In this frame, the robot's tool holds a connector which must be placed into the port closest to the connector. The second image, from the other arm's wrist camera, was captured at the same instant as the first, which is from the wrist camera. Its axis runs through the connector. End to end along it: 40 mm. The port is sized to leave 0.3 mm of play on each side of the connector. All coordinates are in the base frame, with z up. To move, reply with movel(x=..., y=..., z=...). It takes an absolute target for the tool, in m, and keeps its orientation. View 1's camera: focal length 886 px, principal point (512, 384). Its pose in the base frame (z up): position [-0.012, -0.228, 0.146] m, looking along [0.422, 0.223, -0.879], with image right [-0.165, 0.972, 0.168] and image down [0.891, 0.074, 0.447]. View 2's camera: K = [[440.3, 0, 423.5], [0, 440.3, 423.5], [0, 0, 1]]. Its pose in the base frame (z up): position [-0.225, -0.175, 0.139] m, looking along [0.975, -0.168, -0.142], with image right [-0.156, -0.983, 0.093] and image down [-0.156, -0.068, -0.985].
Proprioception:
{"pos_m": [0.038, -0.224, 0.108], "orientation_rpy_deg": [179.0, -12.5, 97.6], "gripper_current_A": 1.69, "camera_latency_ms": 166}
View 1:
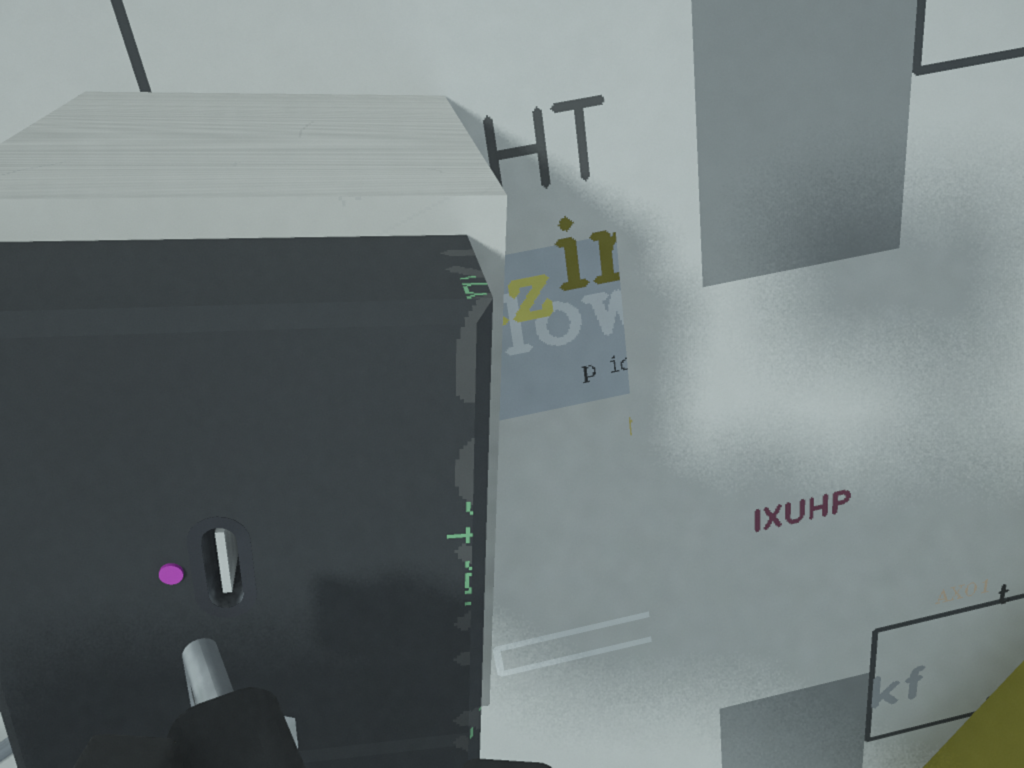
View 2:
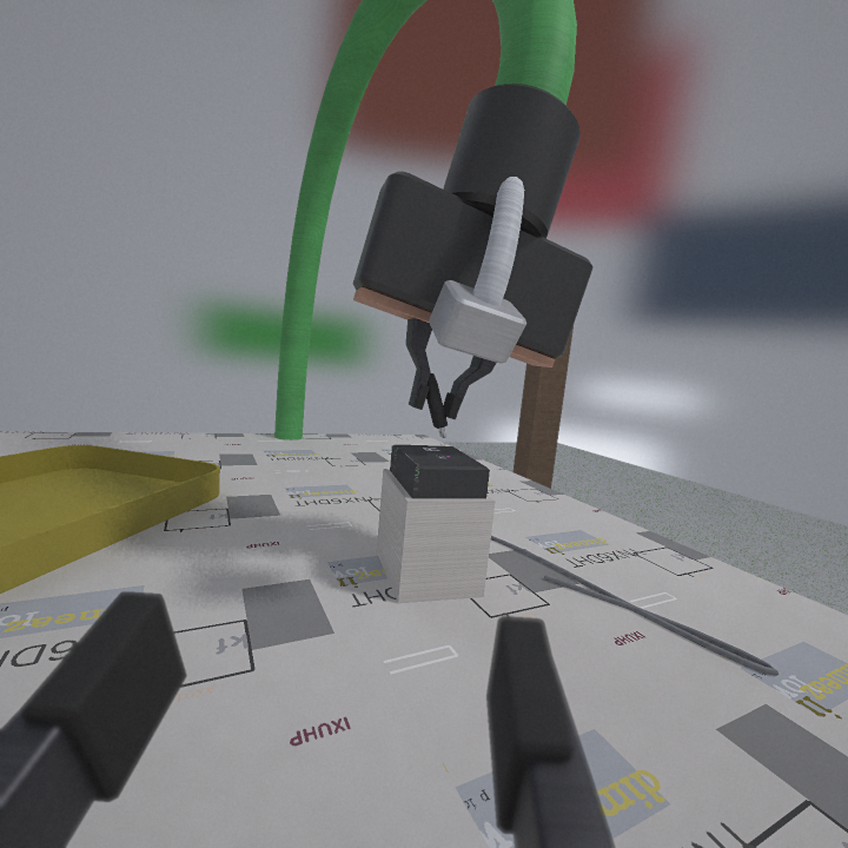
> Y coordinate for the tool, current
-0.224 m
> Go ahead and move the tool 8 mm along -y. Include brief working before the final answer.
Now at [0.038, -0.224, 0.108]
Move by [0.000, -0.008, 0.000]
x: 0.038 + 0.000 = 0.038
y: -0.224 - 0.008 = -0.232
z: 0.108 + 0.000 = 0.108
Final answer: movel(x=0.038, y=-0.232, z=0.108)
